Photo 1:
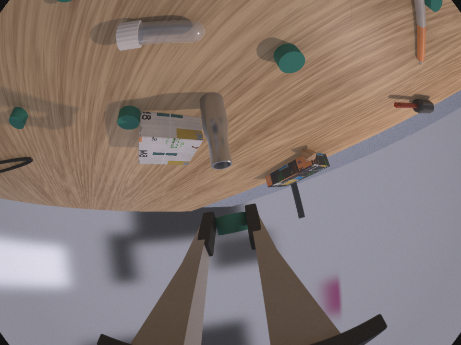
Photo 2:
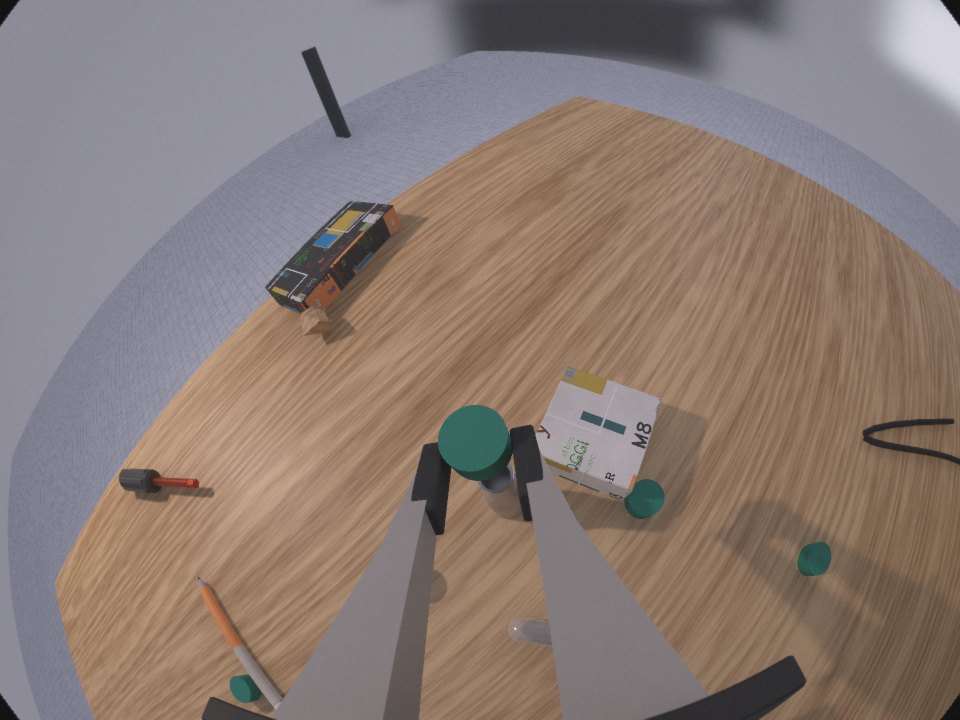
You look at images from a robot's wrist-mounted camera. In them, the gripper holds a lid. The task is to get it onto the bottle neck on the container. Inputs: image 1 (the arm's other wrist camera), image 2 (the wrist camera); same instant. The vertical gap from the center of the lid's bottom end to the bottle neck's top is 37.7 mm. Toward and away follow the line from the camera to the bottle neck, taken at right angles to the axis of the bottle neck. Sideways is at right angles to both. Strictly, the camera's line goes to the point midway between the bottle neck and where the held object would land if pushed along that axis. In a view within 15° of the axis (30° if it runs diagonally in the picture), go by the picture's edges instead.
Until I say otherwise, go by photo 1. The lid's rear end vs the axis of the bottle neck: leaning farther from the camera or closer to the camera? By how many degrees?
1° farther
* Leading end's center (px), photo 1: (230, 215)
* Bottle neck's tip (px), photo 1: (221, 165)
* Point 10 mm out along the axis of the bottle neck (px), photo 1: (224, 178)
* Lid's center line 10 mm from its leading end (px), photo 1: (233, 229)
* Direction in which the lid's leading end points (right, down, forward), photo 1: [-0.21, -0.93, 0.31]
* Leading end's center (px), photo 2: (480, 449)
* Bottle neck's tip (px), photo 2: (495, 475)
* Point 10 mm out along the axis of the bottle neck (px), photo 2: (491, 469)
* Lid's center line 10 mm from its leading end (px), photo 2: (473, 439)
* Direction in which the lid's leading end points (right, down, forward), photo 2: [0.21, 0.54, 0.82]
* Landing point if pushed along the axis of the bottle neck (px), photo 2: (495, 476)
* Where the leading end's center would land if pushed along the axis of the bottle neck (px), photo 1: (221, 165)
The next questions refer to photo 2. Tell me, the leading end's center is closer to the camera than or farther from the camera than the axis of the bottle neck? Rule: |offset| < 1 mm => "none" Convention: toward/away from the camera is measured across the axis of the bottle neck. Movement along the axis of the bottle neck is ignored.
none
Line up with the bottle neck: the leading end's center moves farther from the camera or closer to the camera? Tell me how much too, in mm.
0 mm
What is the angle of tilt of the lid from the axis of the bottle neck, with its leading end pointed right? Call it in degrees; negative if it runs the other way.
2
